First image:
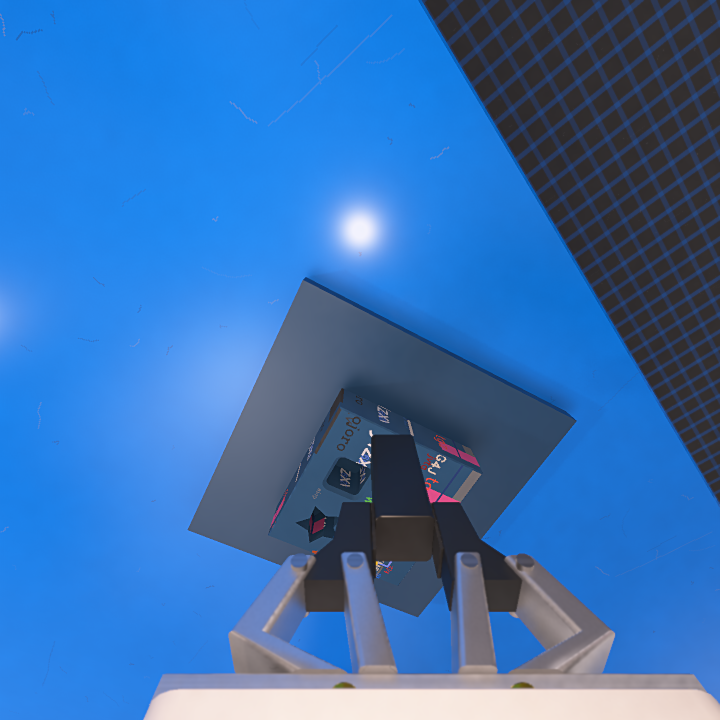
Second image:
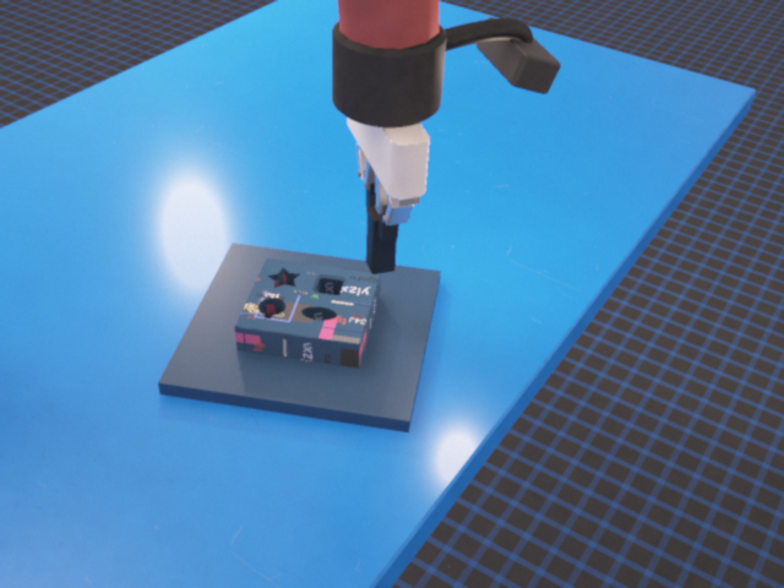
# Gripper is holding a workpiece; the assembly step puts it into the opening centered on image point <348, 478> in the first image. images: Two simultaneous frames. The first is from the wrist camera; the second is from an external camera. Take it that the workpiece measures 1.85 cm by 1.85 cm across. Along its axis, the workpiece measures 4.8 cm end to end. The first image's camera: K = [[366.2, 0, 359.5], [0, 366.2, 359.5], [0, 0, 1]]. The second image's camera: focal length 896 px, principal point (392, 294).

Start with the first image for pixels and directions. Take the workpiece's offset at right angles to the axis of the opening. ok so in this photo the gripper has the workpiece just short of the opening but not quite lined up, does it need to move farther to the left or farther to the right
farther to the left

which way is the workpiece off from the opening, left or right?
right

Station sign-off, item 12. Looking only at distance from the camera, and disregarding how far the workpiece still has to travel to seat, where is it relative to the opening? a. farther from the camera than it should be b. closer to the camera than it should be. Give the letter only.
b

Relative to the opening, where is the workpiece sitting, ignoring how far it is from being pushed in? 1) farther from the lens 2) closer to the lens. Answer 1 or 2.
2

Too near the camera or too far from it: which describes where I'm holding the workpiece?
Too near the camera.

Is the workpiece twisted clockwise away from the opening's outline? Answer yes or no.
No

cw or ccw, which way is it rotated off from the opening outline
ccw
